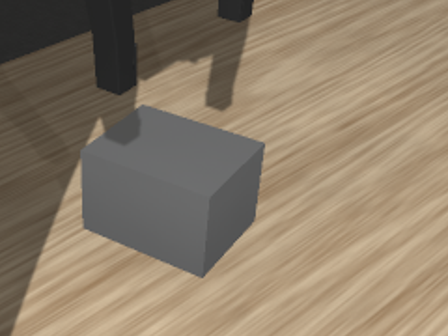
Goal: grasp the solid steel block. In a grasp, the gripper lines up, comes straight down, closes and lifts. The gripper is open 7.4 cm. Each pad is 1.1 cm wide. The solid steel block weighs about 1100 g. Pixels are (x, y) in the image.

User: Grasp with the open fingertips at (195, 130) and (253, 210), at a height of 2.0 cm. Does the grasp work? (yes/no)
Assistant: no
